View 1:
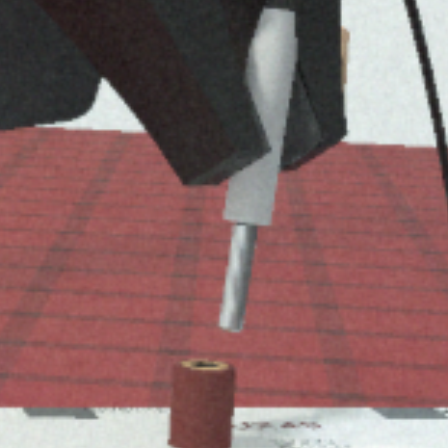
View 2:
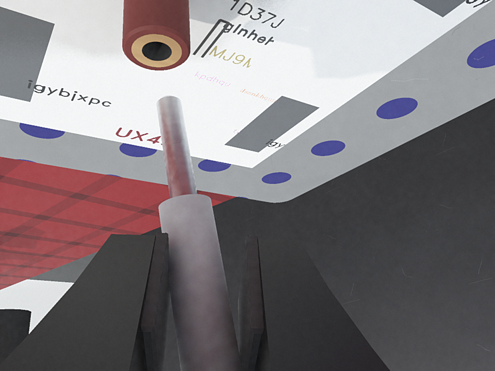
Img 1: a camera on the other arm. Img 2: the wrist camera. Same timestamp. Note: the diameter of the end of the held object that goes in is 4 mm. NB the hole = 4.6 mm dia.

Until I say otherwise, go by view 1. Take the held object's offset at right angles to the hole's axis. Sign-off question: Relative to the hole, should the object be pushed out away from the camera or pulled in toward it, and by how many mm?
Out away from the camera, 2.1 mm

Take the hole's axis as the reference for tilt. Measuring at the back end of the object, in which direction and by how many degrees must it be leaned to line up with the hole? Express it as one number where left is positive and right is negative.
+5°

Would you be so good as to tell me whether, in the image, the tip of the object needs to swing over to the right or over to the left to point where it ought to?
It needs to swing 5° over to the right.

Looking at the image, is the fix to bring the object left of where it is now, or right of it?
The fix is to bring it left.

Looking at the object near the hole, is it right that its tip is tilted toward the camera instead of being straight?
Yes

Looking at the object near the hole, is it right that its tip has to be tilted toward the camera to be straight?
No

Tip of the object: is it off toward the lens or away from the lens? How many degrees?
Toward the lens, 5°
